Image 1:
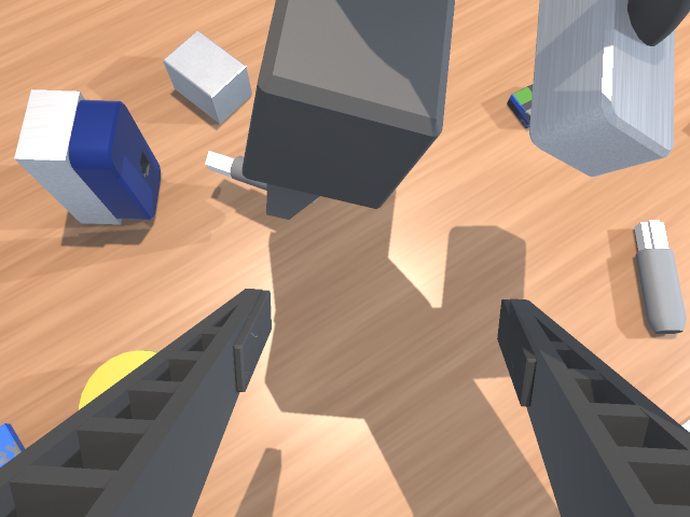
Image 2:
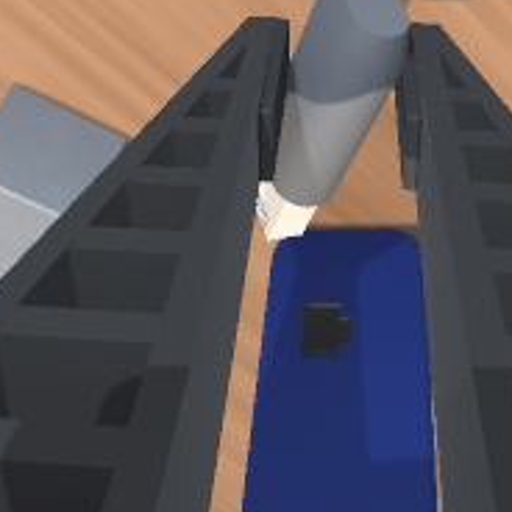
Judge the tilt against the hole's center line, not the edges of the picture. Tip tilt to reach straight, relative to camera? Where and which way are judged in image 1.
20° toward the camera.
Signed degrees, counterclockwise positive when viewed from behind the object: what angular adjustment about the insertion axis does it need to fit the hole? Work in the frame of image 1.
-24
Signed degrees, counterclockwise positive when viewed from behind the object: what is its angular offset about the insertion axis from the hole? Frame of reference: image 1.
+24
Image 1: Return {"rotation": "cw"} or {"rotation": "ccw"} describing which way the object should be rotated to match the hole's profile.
{"rotation": "cw"}
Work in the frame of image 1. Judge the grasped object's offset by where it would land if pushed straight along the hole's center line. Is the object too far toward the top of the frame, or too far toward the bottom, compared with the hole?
Too far toward the top
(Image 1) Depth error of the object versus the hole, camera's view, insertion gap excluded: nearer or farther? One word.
farther
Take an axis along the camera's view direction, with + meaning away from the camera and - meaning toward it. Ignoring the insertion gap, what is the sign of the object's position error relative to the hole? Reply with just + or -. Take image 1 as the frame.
+
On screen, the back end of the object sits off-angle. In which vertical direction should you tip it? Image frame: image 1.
Up
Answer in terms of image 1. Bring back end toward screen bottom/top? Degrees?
Toward screen top, 15°
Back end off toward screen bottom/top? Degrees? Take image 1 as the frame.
Toward screen bottom, 15°
